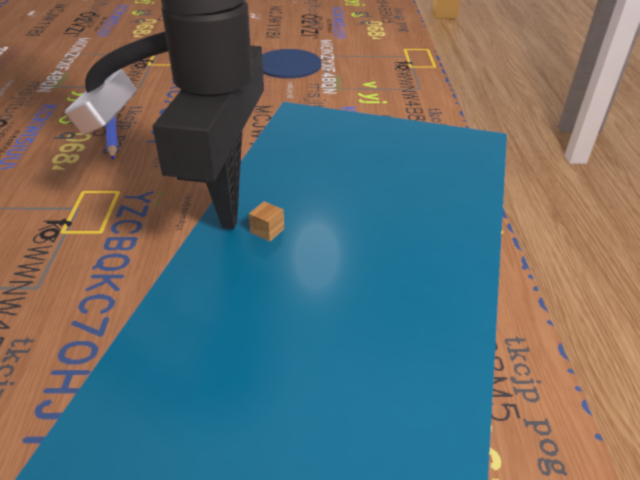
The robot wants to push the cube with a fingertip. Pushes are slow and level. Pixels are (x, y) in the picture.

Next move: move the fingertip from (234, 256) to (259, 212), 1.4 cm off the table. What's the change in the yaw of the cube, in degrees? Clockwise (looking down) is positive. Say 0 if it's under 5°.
54
